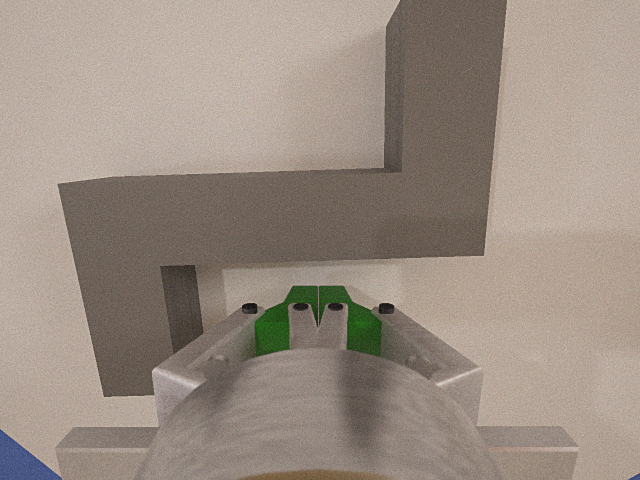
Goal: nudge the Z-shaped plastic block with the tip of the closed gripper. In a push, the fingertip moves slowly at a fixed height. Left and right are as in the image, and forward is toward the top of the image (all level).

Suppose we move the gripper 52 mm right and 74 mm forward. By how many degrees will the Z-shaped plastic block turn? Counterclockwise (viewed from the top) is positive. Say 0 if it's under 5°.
27

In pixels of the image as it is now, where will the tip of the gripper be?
(479, 100)

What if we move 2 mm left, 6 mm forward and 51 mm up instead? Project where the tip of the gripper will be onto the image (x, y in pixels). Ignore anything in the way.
(310, 390)
